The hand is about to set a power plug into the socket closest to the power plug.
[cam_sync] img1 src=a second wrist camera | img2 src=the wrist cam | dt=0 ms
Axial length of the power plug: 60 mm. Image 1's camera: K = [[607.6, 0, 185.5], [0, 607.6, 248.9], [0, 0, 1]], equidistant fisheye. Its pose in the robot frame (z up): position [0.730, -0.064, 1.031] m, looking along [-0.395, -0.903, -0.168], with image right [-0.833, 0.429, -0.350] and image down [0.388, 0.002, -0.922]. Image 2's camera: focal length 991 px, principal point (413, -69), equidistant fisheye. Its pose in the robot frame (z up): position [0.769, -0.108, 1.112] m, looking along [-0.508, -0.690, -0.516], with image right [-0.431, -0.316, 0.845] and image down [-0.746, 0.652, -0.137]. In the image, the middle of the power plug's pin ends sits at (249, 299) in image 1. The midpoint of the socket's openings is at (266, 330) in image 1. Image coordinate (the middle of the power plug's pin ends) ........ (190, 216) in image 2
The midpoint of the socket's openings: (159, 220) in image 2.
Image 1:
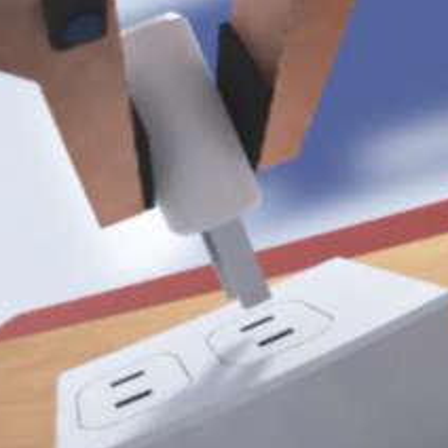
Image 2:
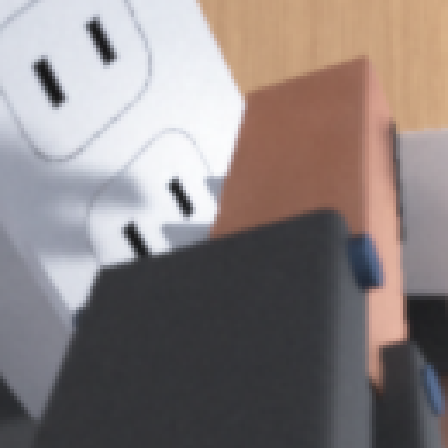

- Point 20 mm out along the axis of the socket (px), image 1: (235, 243)
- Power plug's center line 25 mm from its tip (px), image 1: (203, 189)
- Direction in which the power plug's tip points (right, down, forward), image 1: [0.39, 0.91, 0.14]
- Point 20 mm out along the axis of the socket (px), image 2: (248, 226)
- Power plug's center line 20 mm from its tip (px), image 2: (284, 215)
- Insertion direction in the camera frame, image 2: [-0.85, 0.14, 0.52]
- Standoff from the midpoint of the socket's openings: 7.7 mm
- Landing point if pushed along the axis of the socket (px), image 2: (158, 214)
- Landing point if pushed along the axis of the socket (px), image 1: (261, 332)
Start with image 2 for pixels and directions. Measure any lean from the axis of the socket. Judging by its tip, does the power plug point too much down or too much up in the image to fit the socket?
down
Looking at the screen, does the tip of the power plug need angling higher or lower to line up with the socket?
Higher
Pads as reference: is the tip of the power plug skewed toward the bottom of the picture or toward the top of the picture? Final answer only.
Down
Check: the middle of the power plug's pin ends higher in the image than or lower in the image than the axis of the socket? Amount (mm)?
1.0 mm higher
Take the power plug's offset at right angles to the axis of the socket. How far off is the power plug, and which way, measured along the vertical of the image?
1.0 mm toward the top
